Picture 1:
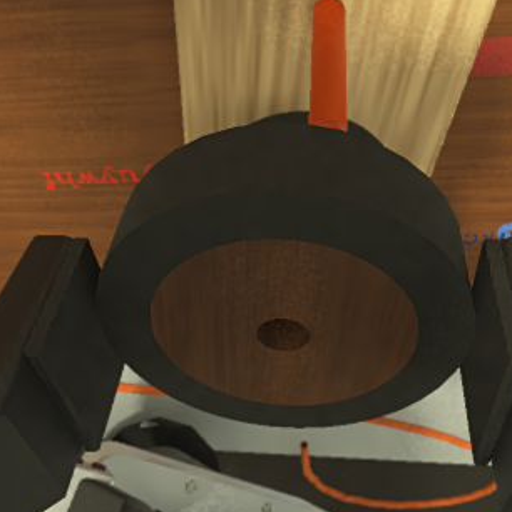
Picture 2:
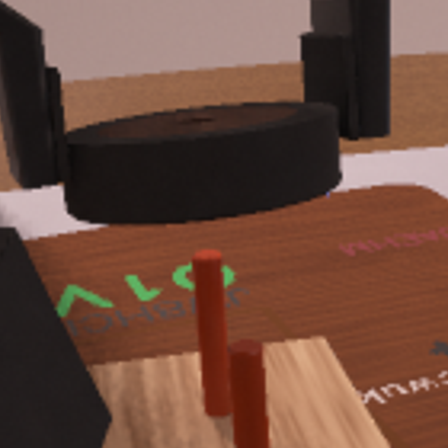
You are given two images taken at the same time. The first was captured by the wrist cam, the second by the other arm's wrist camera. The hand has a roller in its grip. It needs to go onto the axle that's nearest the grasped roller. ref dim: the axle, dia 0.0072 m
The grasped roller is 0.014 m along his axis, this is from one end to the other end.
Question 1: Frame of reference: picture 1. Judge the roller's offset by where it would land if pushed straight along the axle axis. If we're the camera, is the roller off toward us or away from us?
toward us
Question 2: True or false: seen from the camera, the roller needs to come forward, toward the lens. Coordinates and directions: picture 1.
False
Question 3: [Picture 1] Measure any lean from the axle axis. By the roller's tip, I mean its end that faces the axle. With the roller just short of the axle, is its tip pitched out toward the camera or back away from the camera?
Back away from the camera
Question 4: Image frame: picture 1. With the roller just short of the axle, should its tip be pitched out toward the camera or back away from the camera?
Out toward the camera
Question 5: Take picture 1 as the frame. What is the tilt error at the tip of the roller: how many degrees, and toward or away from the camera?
7.6° away from the camera
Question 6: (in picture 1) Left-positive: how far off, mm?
5.7 mm
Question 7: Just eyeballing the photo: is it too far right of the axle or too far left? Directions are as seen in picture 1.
It's too far left.
